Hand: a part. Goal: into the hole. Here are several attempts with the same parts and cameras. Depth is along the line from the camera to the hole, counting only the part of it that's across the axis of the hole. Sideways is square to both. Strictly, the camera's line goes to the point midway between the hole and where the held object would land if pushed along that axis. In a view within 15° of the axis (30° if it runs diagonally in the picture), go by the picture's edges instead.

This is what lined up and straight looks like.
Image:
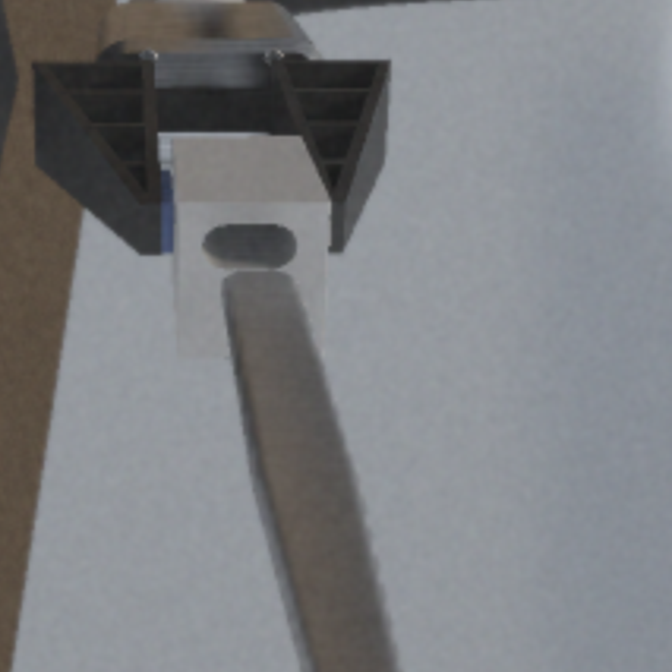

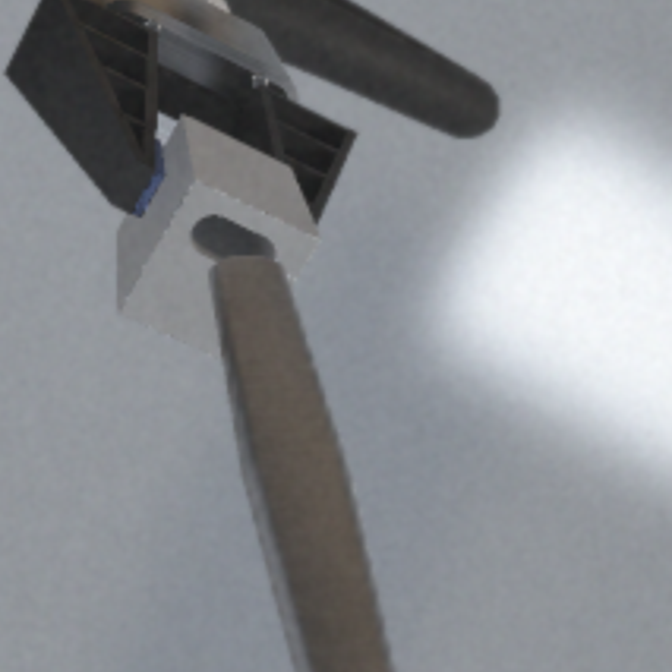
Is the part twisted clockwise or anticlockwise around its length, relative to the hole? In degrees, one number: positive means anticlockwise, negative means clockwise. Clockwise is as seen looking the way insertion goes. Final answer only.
+28

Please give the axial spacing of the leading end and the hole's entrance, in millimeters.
19

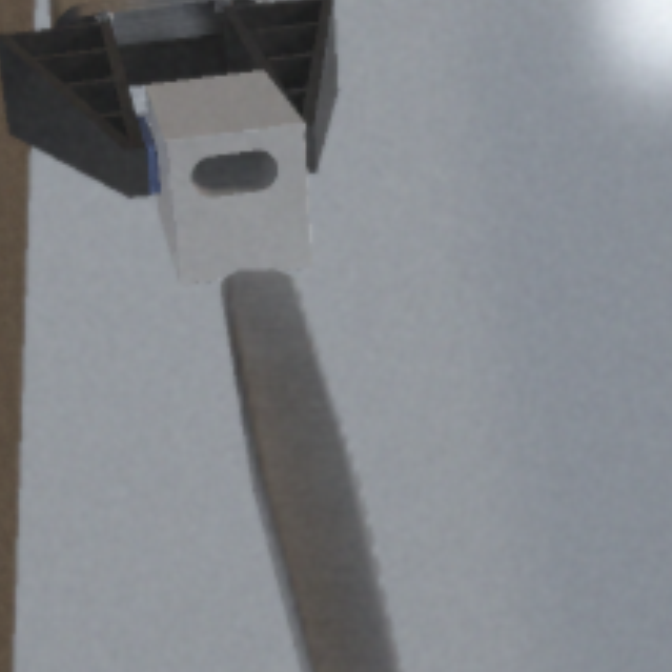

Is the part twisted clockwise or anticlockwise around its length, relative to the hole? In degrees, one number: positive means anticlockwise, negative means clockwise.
-6

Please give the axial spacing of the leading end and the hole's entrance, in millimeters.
29

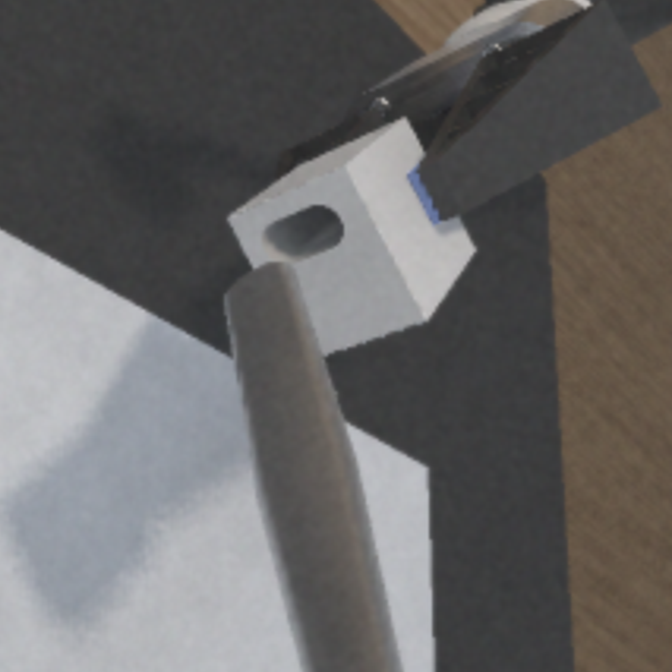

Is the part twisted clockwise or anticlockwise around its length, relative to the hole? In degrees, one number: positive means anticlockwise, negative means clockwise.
-1

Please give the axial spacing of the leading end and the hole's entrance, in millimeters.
20

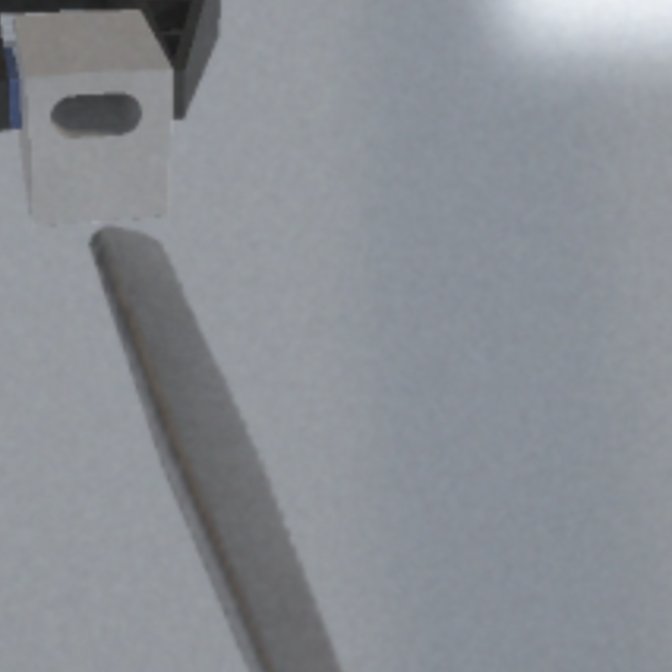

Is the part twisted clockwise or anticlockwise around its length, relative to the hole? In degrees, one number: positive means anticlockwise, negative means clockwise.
-19

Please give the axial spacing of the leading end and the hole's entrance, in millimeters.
29

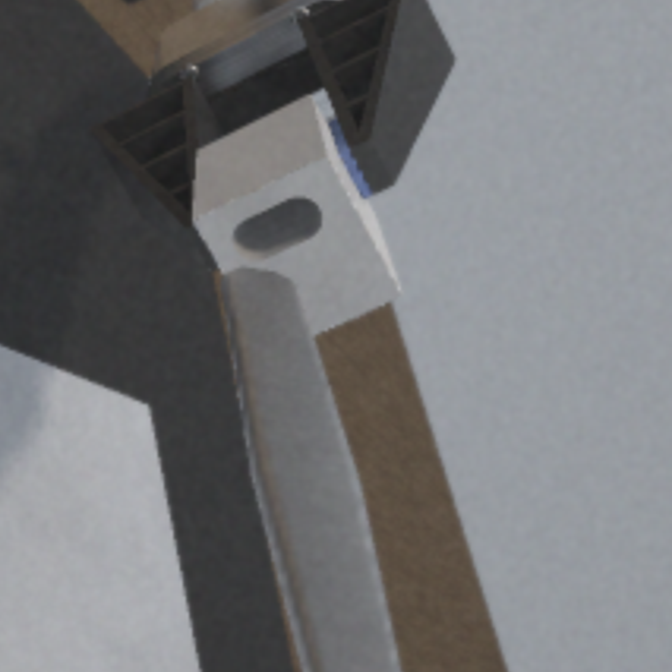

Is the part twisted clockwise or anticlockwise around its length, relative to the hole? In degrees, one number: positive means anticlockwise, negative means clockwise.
-39

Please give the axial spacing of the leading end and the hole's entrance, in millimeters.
14
